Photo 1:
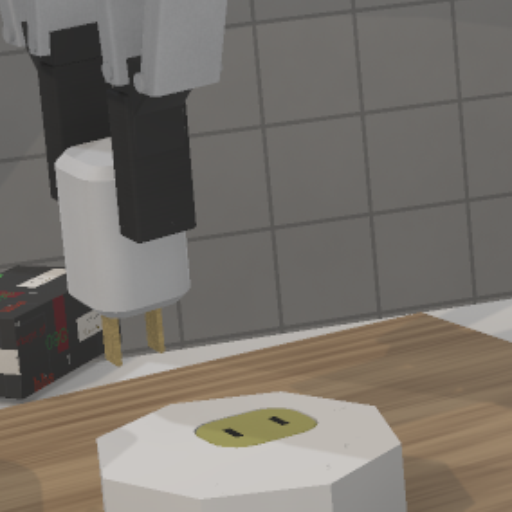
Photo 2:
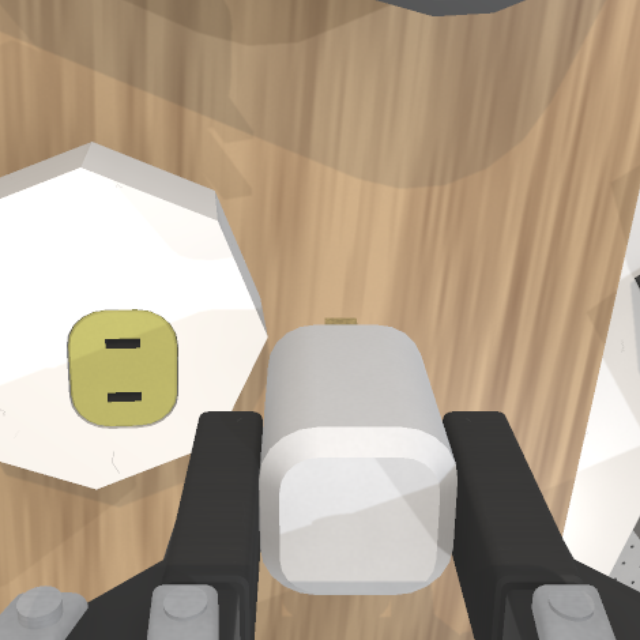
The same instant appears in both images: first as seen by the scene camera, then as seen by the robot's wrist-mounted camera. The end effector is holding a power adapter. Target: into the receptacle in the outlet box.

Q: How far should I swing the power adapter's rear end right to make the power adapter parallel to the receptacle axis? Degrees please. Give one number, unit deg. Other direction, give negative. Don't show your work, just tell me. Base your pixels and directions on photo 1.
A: -1
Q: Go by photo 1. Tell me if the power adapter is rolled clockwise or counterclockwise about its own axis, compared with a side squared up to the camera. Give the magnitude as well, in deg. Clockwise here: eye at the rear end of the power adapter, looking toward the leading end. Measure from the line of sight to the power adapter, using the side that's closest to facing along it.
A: 28 deg counterclockwise
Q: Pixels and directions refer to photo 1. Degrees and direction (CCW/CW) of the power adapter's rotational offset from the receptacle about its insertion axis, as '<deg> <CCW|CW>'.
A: 2 CCW
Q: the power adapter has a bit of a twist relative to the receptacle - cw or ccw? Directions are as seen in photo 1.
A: ccw
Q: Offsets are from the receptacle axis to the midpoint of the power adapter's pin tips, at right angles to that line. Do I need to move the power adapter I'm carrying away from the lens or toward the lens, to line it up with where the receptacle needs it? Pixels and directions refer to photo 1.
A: I need to move it toward the lens.
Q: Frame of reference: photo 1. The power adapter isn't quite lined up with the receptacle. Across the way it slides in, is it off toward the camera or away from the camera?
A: away
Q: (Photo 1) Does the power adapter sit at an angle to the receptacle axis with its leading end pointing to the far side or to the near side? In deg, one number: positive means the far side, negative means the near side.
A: 8
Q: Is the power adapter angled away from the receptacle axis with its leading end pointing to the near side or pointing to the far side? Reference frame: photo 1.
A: Far side
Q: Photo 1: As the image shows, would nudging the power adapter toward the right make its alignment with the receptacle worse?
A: No
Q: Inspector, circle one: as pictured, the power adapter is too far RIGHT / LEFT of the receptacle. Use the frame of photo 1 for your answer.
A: Left
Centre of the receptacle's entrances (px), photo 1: (255, 426)
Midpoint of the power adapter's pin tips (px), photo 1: (135, 356)
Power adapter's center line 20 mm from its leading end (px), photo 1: (128, 284)
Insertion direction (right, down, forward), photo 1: [0.10, 0.99, 0.13]
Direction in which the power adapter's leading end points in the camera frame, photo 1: [0.10, 0.96, 0.26]
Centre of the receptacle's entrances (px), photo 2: (123, 370)
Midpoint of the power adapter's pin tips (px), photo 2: (339, 349)
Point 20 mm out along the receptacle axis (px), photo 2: (115, 424)
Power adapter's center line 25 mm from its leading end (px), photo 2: (346, 412)
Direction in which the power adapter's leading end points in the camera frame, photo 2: [0.00, -0.30, 0.96]
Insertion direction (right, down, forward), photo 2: [-0.12, -0.35, 0.93]
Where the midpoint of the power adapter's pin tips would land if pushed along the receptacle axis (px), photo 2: (331, 327)
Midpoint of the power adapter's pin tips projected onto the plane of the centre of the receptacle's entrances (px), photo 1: (139, 393)
